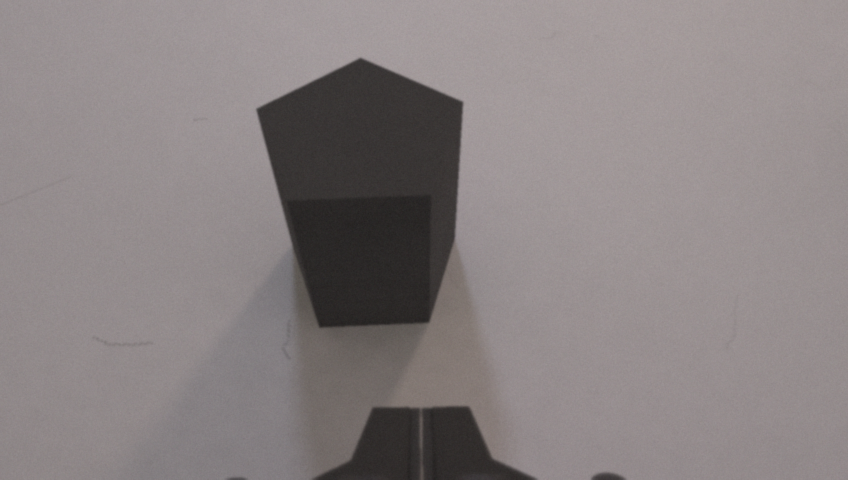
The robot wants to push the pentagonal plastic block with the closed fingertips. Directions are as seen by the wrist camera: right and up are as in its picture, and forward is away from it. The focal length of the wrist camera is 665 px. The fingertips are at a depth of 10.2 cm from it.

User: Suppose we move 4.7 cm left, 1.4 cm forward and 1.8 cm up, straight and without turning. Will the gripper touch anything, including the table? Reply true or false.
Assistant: false

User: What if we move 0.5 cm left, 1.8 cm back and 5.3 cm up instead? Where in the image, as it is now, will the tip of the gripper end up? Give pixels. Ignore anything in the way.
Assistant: (379, 74)
